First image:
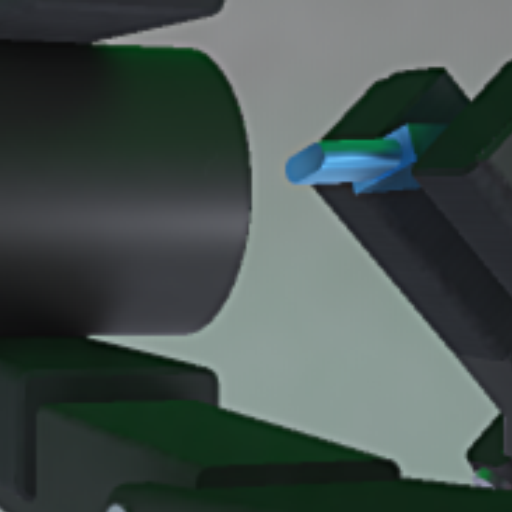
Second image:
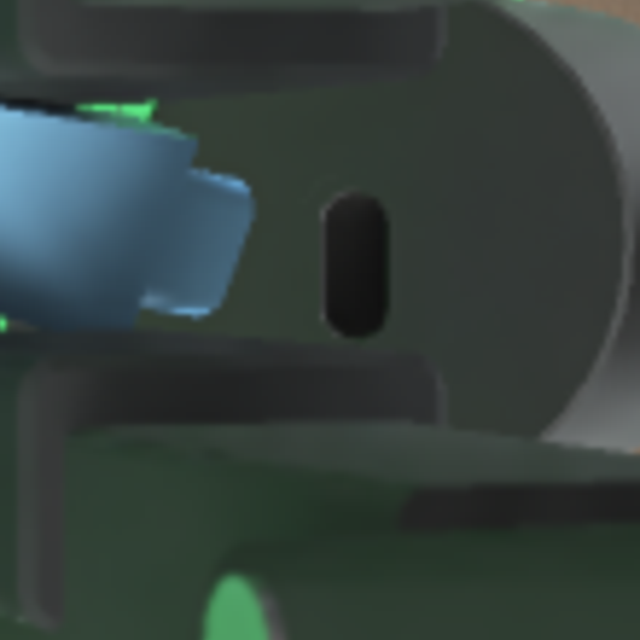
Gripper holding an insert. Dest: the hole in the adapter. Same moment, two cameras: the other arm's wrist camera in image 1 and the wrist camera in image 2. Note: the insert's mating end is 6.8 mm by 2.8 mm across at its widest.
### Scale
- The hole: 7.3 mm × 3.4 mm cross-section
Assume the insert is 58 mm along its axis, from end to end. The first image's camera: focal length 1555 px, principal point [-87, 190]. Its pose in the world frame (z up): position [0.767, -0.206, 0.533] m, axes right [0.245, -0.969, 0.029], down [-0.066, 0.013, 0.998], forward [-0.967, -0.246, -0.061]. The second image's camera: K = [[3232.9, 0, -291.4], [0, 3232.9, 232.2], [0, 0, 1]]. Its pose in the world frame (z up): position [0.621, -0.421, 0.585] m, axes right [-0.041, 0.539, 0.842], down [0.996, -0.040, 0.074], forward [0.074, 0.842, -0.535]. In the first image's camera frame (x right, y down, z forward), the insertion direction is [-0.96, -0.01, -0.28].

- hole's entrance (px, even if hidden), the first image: [189, 186]
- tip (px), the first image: [304, 163]
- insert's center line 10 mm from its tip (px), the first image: [389, 159]
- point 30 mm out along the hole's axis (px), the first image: [466, 190]
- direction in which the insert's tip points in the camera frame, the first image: [-0.93, 0.05, -0.37]
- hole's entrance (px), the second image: [353, 265]
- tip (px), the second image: [214, 247]
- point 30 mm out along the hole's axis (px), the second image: [109, 275]
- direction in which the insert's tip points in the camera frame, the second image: [0.56, 0.09, 0.82]
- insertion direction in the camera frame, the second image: [0.52, 0.00, 0.86]
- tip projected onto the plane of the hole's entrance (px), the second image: [309, 245]
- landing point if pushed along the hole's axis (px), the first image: [185, 161]
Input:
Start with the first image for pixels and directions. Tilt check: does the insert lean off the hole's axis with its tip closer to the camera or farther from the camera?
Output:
closer
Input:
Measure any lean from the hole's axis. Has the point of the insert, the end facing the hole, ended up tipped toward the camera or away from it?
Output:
Toward the camera
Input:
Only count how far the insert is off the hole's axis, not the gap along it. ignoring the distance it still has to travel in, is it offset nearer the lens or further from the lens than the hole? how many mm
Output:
further from the lens, 1.0 mm
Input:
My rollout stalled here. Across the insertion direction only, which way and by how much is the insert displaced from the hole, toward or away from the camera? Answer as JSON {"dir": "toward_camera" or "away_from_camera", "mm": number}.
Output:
{"dir": "away_from_camera", "mm": 1.0}
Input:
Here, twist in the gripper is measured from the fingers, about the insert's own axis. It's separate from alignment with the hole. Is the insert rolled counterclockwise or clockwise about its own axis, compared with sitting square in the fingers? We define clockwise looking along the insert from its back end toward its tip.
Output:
clockwise
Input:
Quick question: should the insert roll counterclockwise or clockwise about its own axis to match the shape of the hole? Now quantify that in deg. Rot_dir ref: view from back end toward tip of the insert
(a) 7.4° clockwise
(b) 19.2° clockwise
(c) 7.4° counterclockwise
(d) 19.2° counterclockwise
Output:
d
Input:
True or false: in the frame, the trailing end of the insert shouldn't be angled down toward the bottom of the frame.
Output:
False
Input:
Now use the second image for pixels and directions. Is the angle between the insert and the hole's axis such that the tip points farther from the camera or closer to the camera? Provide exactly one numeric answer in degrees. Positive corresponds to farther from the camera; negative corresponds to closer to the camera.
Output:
-3.2
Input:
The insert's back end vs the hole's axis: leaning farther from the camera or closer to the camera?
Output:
farther
